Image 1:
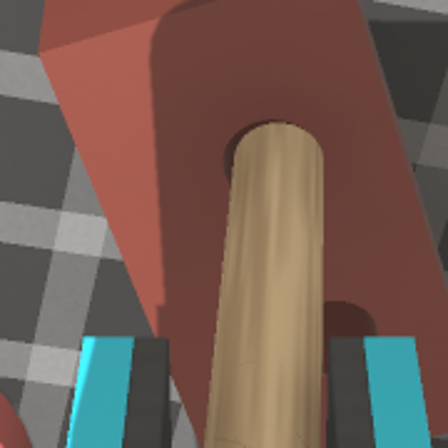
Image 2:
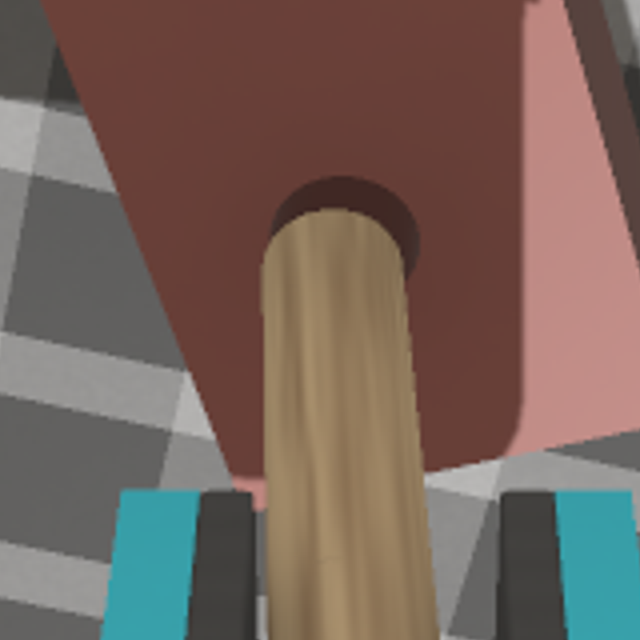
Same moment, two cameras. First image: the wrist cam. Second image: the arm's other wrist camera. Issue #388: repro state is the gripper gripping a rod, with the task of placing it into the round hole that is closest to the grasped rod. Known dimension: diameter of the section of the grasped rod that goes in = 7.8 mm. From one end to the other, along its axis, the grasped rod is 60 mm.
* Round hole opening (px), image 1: (270, 161)
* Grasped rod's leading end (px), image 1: (278, 161)
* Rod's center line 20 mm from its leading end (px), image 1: (270, 305)
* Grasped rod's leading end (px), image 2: (332, 269)
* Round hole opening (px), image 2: (345, 241)
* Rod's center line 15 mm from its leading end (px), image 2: (341, 422)
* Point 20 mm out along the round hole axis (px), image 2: (317, 446)
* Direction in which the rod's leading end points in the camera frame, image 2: [-0.09, -0.51, 0.85]
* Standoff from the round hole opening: 1.5 mm
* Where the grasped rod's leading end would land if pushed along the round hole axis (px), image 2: (334, 255)
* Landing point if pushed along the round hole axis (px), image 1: (277, 152)
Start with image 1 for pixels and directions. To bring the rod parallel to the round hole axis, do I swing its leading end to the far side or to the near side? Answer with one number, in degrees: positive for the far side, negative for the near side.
-1
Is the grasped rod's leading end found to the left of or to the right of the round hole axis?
Right
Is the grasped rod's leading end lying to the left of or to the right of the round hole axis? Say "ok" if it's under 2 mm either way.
ok
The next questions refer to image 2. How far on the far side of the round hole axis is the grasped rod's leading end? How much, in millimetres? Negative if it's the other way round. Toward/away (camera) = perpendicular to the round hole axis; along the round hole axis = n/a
+1.0
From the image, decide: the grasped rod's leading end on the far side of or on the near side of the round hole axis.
Far side
